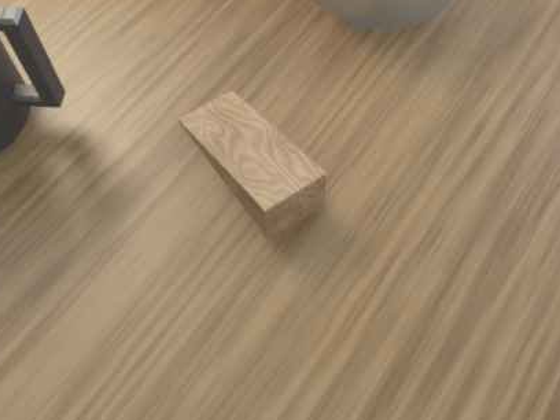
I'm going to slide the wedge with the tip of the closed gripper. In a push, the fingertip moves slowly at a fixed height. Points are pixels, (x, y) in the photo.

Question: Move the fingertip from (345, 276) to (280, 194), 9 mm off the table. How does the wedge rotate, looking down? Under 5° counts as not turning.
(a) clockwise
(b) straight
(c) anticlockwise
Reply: b
